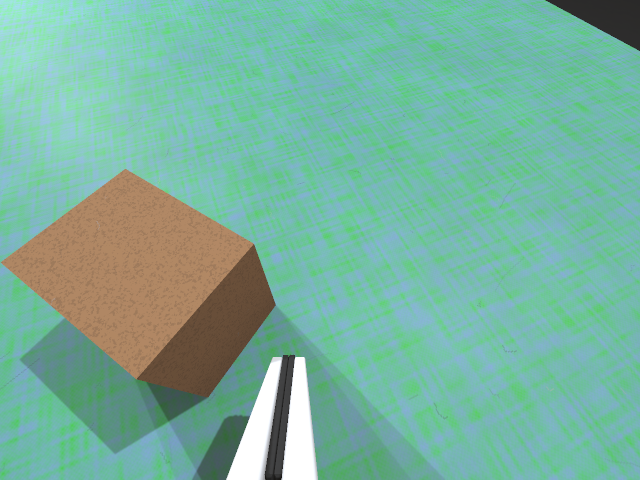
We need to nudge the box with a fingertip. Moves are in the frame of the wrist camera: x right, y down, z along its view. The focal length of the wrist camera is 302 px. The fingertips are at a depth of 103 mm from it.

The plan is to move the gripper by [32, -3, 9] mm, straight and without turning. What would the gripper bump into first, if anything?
Nothing

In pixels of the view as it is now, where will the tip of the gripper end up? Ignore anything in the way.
[379, 351]

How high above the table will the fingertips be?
38 mm
